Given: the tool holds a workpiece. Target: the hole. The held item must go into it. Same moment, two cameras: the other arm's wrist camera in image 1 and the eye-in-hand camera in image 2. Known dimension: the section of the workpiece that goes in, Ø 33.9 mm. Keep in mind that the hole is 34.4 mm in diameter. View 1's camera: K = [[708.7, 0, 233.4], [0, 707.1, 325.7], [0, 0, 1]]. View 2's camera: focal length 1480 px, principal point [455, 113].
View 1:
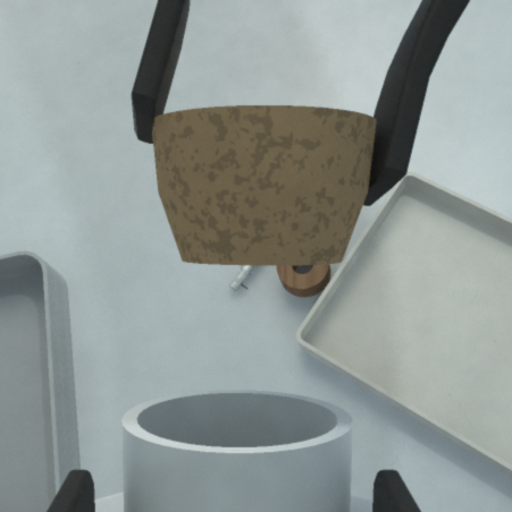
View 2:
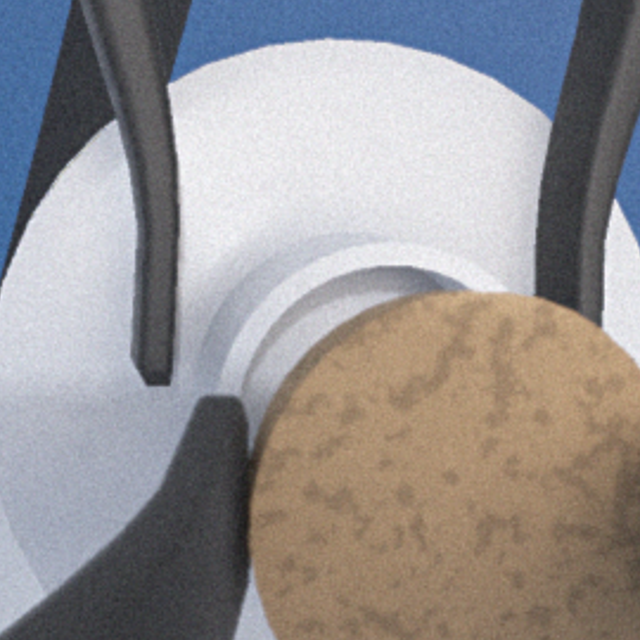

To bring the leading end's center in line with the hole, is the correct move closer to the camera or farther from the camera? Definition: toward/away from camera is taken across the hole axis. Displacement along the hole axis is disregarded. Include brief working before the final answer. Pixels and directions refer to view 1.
View 1: leading end at [261, 261], hole at [237, 416]
View 2: leading end at [412, 461], hole at [390, 418]
Let g be the gap along the axis, d the offset away from view 1's camera, and s the offset to the right in view 1
s ≈ 3.9 mm
In view 1 it looks 25.6 mm out along the axis: 0.96 g + 0.27 d = 25.6
In view 2 it looks 1.8 mm across the axis (down is positive): 0.81 d + 0.58 s = 1.8
Solving: g = 26.8 mm, d = -0.6 mm
=> farther

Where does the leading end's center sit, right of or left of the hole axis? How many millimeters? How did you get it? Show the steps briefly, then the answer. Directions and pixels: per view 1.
Leading end at [261, 261], hole at [237, 416]
Gap along the axis ≈ 26.8 mm
Pushed straight in, it lands at [260, 417]
Its miss has a component of 23.0 px right
Scale that way ≈ 5.83 px/mm
Offset = 23.0 / 5.83 = 3.9 mm
=> 3.9 mm right
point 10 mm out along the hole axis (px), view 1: [237, 359]
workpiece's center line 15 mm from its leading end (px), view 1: [262, 168]
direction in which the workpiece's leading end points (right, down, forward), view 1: [0.00, 0.99, 0.14]
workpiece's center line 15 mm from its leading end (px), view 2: [453, 497]
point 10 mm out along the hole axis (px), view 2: [411, 435]
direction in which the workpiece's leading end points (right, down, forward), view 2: [-0.26, 0.02, 0.97]
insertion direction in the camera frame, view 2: [-0.26, 0.02, 0.97]
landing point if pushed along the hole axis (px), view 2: [356, 412]

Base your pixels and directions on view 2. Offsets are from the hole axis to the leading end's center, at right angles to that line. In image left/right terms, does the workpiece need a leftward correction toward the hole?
No

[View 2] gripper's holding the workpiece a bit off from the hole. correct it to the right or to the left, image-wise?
to the right
